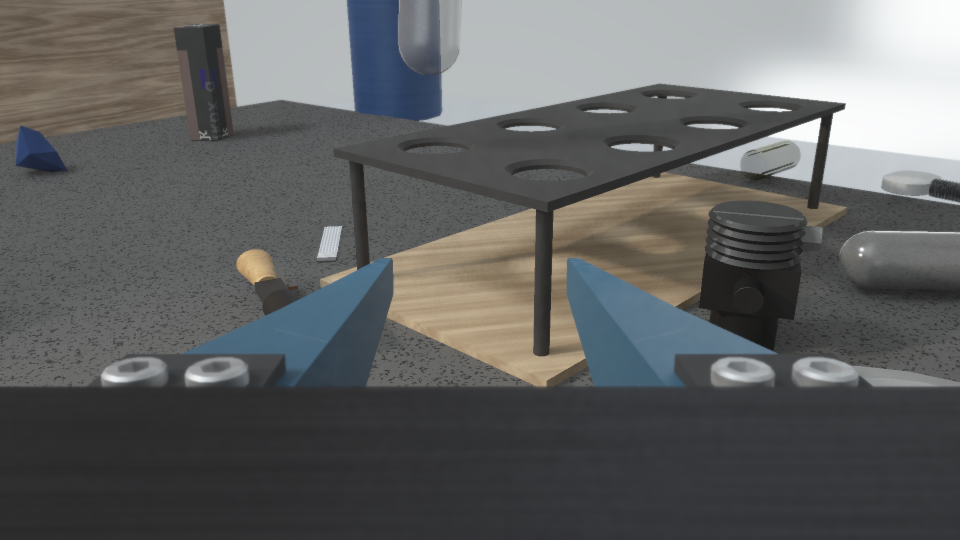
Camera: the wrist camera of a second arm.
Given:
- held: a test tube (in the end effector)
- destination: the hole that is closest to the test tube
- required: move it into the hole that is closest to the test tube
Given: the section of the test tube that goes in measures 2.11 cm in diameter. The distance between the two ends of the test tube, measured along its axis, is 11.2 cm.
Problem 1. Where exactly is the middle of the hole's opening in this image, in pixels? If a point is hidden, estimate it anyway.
(435, 145)

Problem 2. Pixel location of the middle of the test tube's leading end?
(428, 74)

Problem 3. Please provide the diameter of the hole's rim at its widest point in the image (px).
67 px

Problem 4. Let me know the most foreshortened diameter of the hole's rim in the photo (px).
14 px

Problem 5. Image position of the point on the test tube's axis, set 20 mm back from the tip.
(430, 13)

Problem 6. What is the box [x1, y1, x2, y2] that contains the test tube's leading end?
[422, 74, 434, 75]

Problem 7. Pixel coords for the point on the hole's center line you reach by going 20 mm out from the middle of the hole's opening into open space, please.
(434, 88)

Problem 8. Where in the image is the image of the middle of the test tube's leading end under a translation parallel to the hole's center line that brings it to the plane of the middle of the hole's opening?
(431, 148)

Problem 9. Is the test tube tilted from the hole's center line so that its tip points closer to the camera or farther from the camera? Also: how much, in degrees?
Closer, 6°

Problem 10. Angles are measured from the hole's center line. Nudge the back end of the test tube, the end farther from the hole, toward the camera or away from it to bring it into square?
Toward the camera

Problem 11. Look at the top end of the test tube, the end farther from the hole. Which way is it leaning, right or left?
Right

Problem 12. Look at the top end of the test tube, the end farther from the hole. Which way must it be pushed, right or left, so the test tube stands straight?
Left

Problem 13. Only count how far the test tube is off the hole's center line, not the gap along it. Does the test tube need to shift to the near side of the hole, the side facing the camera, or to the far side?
far

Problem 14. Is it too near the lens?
Yes
